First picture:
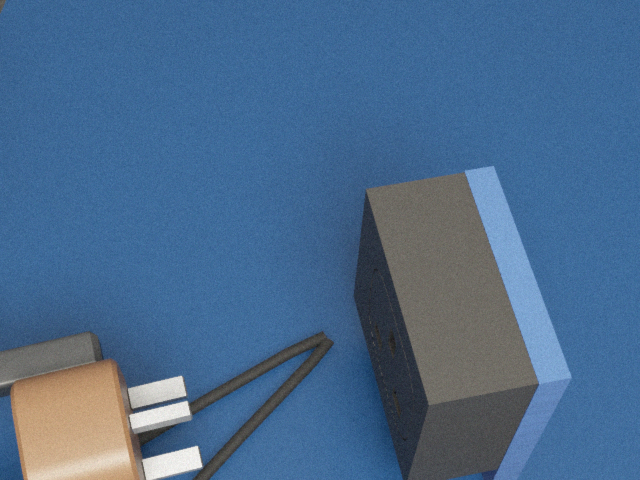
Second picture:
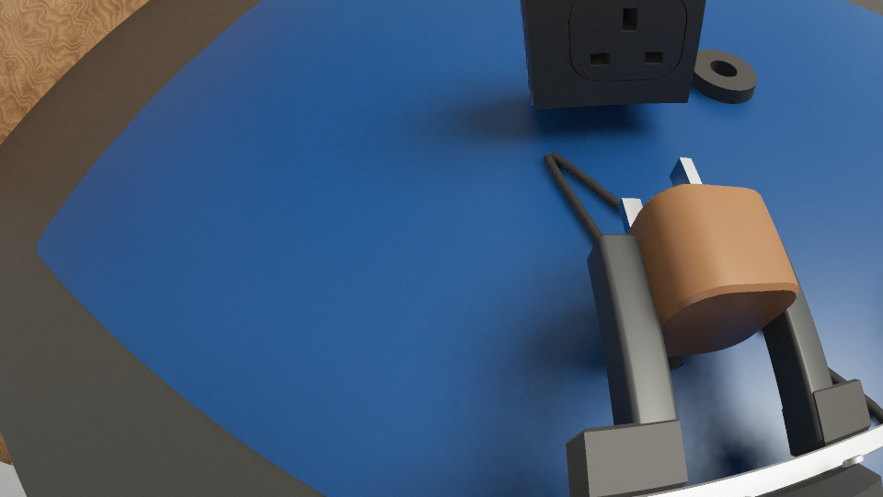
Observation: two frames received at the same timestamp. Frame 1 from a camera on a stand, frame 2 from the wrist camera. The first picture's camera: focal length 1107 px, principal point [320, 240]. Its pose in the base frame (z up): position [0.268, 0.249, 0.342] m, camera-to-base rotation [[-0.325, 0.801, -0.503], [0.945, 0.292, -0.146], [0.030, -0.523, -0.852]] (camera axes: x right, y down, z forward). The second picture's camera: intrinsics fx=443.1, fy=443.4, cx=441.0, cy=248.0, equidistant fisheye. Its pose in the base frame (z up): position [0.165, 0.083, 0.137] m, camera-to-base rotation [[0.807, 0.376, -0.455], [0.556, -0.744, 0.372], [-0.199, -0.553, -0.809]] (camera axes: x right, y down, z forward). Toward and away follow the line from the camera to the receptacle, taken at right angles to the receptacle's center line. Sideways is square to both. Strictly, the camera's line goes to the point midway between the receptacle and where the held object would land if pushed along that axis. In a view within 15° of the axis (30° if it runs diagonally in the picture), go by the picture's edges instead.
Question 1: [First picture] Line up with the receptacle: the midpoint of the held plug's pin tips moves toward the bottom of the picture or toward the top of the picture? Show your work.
Tip at [192, 415], receptacle at [389, 354]
Gap along the axis ≈ 58.6 mm
Pushed straight in, it lands at [385, 378]
Its miss has a component of 22.2 px toward the bottom of the picture
Scale that way ≈ 3.42 px/mm
Offset = 22.2 / 3.42 = 6.5 mm
Answer: up
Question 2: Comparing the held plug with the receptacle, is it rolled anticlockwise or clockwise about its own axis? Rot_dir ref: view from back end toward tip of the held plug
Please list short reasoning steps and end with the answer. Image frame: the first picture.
Across its tip, its midline runs from [182, 369] to [202, 462]
Matched to the receptacle, that would run from [182, 372] to [202, 459]
So it's rolled about 11° clockwise
Answer: clockwise
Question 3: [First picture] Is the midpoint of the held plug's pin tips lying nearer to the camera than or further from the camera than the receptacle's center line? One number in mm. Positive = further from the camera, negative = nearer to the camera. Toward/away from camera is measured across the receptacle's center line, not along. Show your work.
The first picture: tip at [192, 415], receptacle at [389, 354]
The second picture: tip at [670, 182], receptacle at [628, 37]
Let g be the gap along the axis, d the offset away from the first picture's camera, and s the offset downward in the first picture
s ≈ 6.5 mm
In the first picture it looks 60.3 mm out along the axis: 0.98 g + 0.18 d = 60.3
In the second picture it looks -7.6 mm across the axis (right is positive): -0.79 d + 0.62 s = -7.6
Solving: g = 58.8 mm, d = 14.7 mm
Answer: 14.7
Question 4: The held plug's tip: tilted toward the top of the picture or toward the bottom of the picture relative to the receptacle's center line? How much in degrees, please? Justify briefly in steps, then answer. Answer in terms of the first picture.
Tip at [192, 415]
30 mm back along its center line: [90, 440]
If it were straight, that would be at [89, 435]
The difference has a component of 5.0 px toward the bottom of the picture
At about 3.48 px/mm, that's 5.0 / 3.48 = 1.4 mm
Its back end leans asin(1.4 / 30) = 3° that way, so its tip points toward the top of the picture
Answer: 3 degrees up
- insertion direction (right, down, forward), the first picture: [0.98, -0.17, 0.14]
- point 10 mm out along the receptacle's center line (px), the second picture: [636, 51]
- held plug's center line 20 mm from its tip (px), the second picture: [689, 237]
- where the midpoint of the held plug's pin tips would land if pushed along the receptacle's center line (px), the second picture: [626, 72]
